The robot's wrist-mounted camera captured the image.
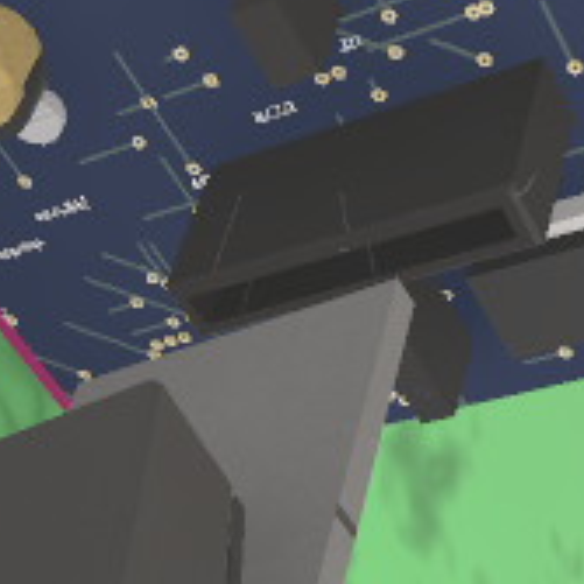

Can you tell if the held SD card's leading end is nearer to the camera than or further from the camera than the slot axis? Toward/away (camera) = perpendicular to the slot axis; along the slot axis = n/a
Nearer
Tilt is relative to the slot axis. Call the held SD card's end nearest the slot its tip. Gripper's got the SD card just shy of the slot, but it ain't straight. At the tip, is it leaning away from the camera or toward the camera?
Away
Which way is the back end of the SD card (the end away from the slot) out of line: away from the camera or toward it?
Toward it
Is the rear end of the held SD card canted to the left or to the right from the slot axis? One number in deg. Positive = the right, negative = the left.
1
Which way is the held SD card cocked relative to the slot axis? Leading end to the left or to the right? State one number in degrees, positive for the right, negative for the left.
-1
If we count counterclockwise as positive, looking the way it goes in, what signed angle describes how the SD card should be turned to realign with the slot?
-2°
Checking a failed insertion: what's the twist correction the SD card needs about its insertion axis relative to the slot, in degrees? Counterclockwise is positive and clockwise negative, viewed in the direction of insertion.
-2°
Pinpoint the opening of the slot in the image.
(345, 269)
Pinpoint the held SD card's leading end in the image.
(239, 343)
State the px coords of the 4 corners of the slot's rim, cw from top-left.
(187, 298), (501, 207), (518, 237), (205, 324)
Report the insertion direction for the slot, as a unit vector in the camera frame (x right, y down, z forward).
[0.25, -0.76, 0.60]
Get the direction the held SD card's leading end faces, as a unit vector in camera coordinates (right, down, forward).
[0.23, -0.75, 0.62]
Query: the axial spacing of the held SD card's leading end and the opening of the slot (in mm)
12.8
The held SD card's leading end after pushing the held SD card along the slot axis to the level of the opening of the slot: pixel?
(285, 212)
